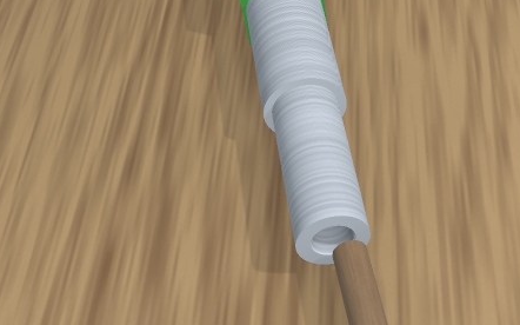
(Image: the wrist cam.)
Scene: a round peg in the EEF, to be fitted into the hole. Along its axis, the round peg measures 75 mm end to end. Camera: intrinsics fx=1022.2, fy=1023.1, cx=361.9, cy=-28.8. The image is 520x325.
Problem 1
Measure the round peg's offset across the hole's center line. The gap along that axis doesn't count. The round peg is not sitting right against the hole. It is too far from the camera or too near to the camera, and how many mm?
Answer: Too far from the camera, by 1 mm.

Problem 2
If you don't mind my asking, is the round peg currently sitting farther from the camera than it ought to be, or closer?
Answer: farther

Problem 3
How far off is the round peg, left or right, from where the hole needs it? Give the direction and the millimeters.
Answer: 3 mm right

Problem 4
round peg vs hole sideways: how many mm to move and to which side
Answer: 3 mm, left

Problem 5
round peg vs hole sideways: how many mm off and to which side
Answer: 3 mm, right

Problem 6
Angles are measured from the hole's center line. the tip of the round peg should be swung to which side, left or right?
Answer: right

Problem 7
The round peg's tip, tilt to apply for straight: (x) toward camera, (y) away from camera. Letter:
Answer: x

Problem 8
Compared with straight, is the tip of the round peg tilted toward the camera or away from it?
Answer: The tip is tilted 2° away from the camera.
